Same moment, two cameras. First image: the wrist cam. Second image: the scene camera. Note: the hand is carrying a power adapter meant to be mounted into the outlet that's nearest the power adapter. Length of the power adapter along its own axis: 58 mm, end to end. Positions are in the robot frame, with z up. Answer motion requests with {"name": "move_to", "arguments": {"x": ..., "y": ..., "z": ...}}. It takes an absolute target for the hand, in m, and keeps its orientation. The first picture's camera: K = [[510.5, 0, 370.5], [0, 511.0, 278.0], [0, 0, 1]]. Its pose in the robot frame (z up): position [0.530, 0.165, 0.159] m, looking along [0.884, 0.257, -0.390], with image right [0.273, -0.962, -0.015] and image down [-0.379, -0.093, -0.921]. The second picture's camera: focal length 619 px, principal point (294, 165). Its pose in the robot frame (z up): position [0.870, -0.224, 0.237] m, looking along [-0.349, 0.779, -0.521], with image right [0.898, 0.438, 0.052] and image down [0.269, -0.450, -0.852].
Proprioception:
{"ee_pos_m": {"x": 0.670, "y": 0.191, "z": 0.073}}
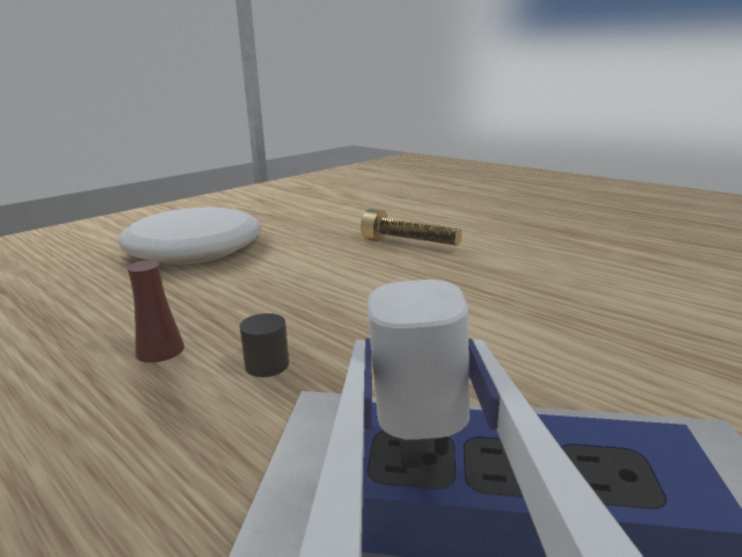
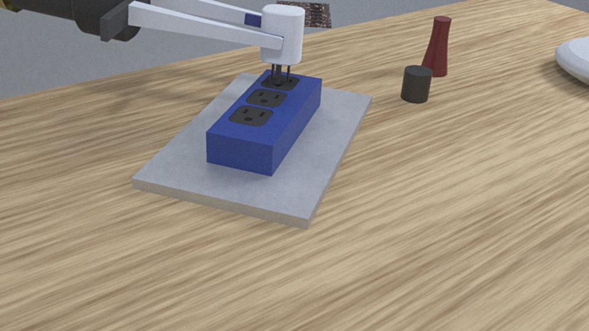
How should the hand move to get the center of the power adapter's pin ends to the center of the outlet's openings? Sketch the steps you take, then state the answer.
Now at {"x": 0.670, "y": 0.191, "z": 0.073}
Move by {"x": -0.001, "y": 0.004, "z": -0.002}
x: 0.670 - 0.001 = 0.669
y: 0.191 + 0.004 = 0.195
z: 0.073 - 0.002 = 0.071
Answer: {"name": "move_to", "arguments": {"x": 0.669, "y": 0.195, "z": 0.071}}
